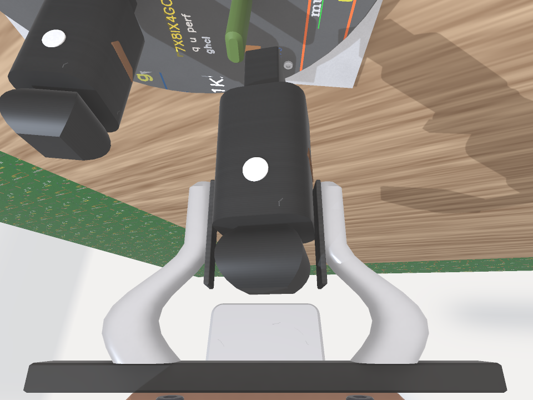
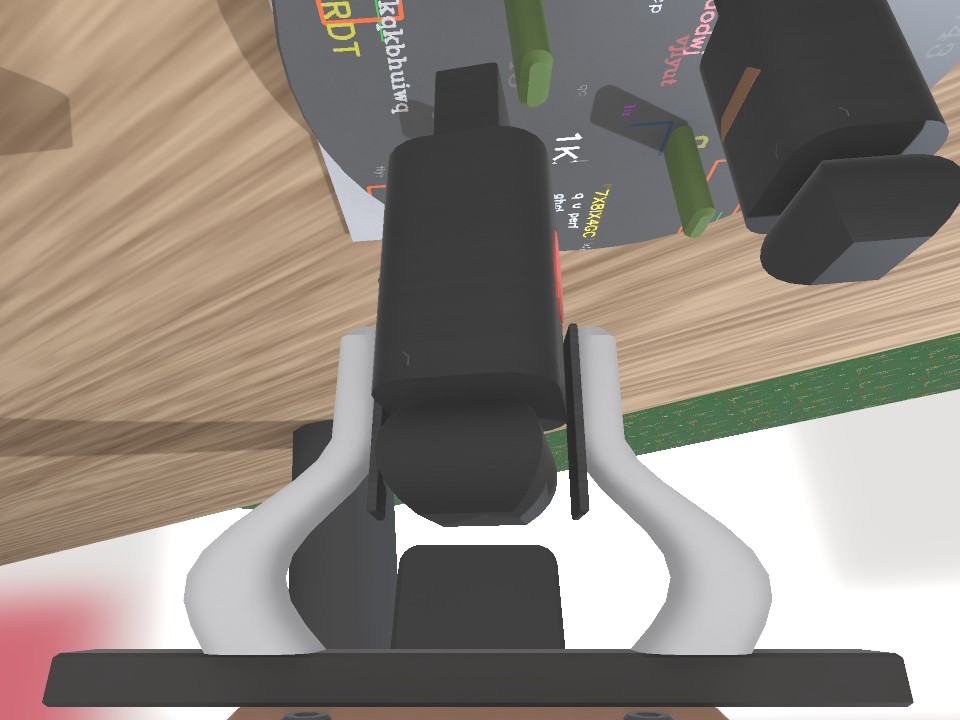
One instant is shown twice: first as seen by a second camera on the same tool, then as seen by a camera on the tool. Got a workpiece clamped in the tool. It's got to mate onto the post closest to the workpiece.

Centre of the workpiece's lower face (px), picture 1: (266, 69)
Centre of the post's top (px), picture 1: (234, 51)
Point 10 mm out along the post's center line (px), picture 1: (230, 73)
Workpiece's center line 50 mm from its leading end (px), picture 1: (266, 203)
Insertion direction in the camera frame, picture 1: [0.09, -0.92, 0.38]
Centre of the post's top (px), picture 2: (536, 85)
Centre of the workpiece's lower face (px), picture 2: (476, 106)
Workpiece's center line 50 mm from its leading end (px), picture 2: (475, 354)
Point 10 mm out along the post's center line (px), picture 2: (542, 126)
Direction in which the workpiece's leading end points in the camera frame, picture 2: [0.00, -0.93, 0.38]
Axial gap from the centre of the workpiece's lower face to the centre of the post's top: 6 mm
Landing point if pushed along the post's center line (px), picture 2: (473, 83)
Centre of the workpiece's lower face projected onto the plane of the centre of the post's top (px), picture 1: (268, 56)

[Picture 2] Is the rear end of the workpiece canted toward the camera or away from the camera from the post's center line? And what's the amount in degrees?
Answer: Toward, 1°

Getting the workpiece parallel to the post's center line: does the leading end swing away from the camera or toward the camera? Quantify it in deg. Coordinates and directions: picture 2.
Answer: Toward, 1°

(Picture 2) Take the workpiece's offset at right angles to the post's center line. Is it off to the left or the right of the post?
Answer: left

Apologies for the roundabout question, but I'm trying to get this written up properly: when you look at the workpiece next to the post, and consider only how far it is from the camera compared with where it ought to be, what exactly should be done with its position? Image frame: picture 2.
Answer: Move it farther from the camera

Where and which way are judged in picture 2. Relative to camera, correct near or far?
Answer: Far

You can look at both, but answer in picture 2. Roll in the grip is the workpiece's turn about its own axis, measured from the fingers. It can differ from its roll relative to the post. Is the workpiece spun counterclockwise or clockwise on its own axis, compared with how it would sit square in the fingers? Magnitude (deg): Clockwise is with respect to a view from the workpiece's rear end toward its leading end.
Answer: Counterclockwise, 11°

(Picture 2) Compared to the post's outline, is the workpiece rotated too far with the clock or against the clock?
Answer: against

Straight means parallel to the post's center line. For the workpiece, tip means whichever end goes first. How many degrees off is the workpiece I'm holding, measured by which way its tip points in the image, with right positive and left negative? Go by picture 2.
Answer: 5°

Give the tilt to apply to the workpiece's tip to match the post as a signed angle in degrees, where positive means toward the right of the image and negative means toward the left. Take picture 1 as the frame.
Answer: +5°

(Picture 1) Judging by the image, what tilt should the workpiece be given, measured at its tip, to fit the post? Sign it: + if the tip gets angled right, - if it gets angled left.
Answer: 5°
